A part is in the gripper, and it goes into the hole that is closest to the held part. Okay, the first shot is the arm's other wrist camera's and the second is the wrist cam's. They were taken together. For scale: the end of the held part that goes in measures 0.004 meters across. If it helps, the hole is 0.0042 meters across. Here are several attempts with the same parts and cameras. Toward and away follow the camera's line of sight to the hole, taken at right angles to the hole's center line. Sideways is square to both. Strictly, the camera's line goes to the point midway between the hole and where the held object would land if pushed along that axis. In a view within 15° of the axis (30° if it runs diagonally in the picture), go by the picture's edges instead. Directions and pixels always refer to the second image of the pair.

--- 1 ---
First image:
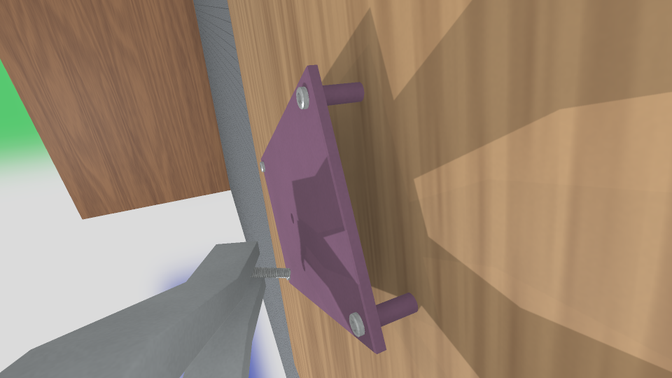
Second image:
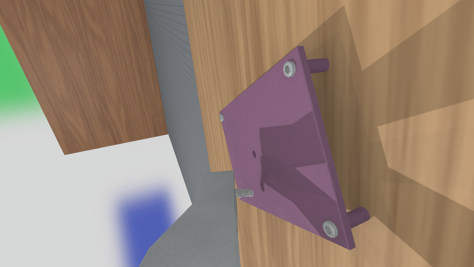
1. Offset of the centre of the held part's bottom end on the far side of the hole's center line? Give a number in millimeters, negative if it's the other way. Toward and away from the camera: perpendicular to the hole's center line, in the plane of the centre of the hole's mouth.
3
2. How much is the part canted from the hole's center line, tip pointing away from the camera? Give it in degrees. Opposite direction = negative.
13
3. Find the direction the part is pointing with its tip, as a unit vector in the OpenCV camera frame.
[0.88, 0.14, 0.45]

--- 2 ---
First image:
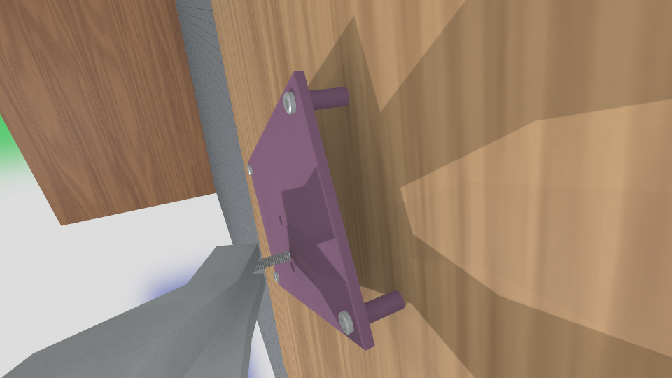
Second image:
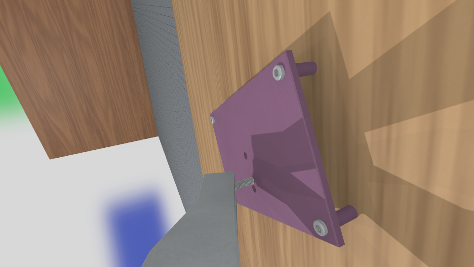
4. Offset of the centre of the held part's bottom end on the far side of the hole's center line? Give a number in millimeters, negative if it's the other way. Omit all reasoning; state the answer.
-3
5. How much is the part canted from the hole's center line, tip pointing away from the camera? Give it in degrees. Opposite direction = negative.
0
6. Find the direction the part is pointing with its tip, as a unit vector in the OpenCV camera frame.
[0.90, -0.22, 0.39]

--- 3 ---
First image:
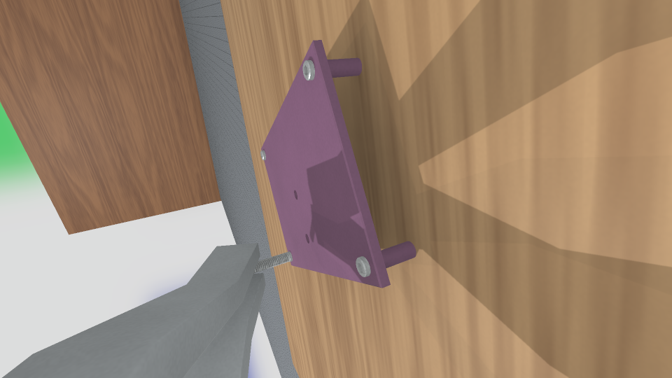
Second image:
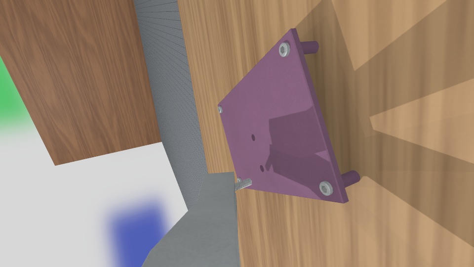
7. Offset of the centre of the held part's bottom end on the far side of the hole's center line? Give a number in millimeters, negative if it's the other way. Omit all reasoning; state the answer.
-1
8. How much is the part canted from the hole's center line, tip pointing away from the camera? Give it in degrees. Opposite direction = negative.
13
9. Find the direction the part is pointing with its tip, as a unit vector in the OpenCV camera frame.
[0.79, -0.16, 0.59]

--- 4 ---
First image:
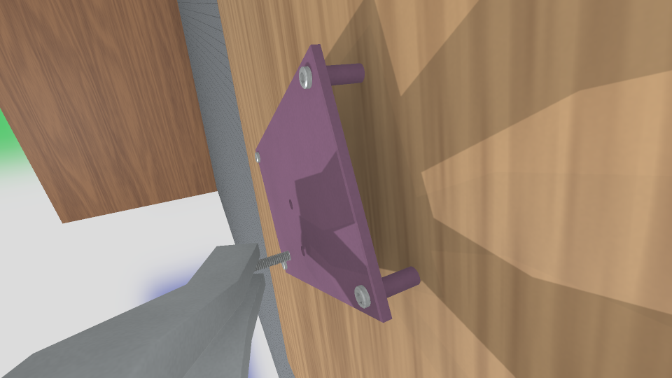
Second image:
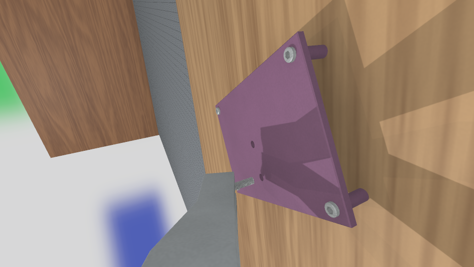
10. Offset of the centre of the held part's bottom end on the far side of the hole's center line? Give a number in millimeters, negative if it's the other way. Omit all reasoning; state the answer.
0
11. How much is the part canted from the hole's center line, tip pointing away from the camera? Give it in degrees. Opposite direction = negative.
0
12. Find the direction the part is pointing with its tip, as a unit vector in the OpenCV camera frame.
[0.90, -0.22, 0.39]

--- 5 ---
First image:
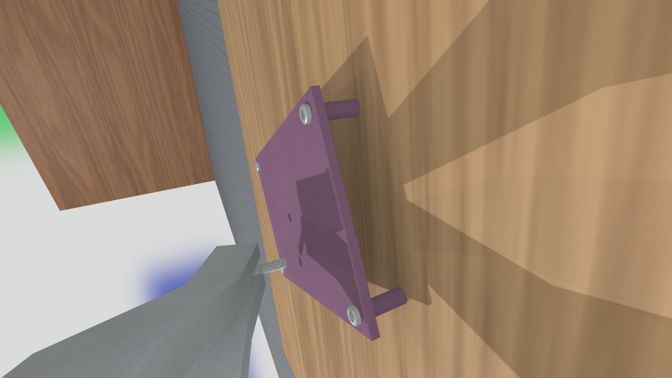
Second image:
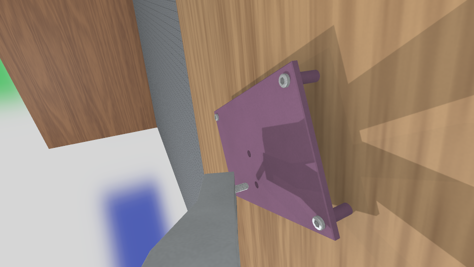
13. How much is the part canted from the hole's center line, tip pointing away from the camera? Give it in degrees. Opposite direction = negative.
28
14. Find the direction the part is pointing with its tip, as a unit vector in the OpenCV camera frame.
[0.66, -0.01, 0.75]

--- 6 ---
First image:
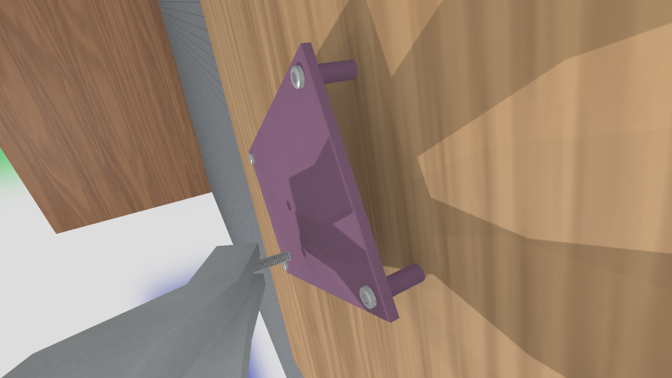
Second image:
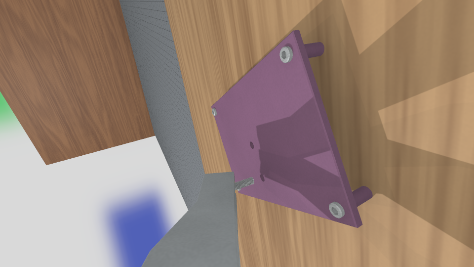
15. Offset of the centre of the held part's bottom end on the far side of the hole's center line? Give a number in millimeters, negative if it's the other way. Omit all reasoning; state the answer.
1
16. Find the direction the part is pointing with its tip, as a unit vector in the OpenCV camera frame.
[0.90, -0.22, 0.39]
